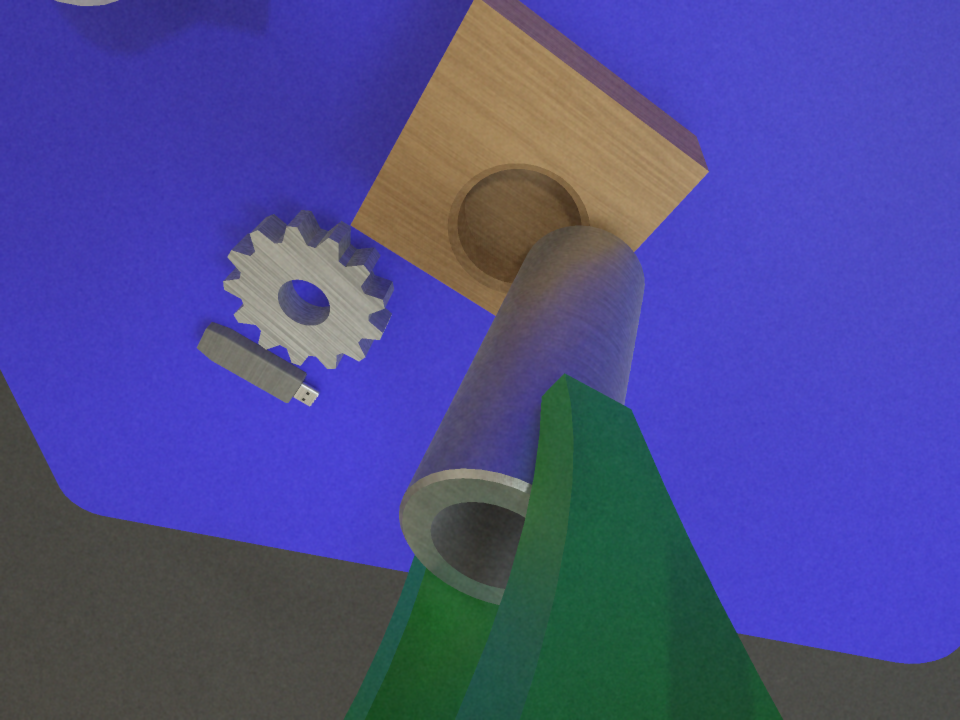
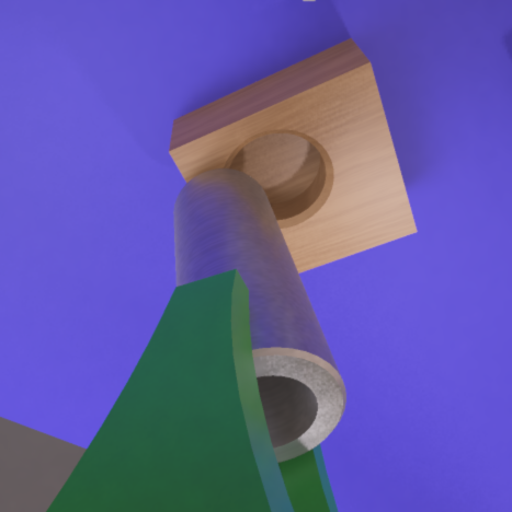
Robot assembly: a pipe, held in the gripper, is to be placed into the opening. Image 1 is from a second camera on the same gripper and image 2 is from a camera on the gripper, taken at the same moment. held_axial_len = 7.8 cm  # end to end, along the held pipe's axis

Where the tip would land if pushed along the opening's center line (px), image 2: [221, 206]
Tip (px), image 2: [221, 213]

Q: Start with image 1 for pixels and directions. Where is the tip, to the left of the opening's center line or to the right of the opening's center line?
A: Right

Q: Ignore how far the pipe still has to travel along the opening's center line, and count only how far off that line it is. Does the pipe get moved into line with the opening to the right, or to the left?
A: left
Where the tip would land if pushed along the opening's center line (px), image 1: [582, 274]
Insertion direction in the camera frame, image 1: [0.15, -0.60, 0.78]

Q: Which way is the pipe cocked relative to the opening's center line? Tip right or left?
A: Right

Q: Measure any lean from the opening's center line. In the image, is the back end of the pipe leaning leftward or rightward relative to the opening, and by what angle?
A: Leftward, 7.8°
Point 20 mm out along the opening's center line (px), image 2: [284, 219]
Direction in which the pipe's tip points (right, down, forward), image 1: [0.29, -0.57, 0.77]
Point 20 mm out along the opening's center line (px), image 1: [507, 275]
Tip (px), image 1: [581, 282]
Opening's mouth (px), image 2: [277, 182]

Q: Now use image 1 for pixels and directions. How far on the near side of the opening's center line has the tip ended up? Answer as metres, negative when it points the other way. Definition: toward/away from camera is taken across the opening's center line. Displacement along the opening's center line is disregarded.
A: -0.0085

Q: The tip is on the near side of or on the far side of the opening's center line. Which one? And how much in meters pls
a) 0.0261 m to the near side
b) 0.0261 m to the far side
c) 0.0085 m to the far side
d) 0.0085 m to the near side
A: c
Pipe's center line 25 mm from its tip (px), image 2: [230, 256]
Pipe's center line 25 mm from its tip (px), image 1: [561, 341]
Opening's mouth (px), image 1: [517, 233]

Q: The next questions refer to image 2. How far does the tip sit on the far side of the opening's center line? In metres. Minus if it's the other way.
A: 0.0060

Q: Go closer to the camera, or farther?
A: Closer.
